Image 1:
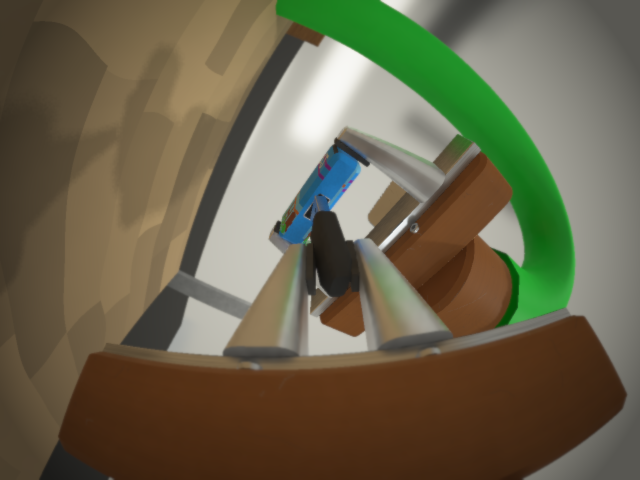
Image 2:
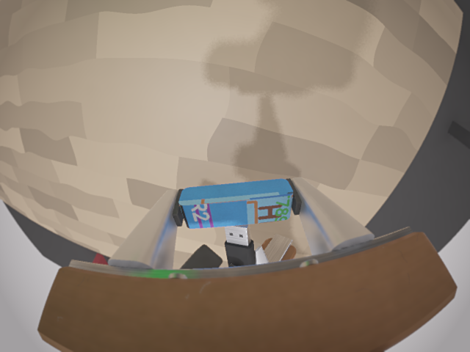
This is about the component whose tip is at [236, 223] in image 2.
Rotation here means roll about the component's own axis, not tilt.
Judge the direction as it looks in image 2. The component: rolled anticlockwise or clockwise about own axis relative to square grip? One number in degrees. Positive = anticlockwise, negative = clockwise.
15.0

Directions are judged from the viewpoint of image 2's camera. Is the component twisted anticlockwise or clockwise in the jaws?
anticlockwise
